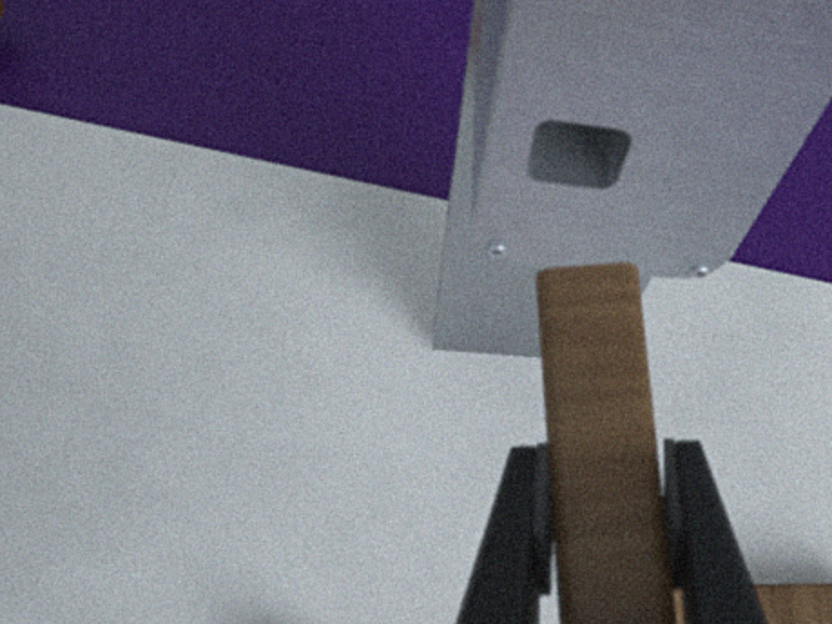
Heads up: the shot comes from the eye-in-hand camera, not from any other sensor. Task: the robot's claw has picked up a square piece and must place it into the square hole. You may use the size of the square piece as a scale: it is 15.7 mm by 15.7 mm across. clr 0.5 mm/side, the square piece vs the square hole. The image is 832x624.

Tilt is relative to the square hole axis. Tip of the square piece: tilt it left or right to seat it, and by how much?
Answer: Right by 3.0°

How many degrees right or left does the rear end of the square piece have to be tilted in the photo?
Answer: 3.0° left.

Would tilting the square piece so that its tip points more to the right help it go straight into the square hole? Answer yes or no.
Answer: yes

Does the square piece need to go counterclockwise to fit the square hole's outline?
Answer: No

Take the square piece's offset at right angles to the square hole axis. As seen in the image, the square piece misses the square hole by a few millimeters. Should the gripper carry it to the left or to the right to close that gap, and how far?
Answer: To the left, 1 mm

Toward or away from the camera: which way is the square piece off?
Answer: Toward the camera

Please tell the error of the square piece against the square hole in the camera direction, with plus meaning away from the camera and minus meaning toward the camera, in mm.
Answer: -7 mm
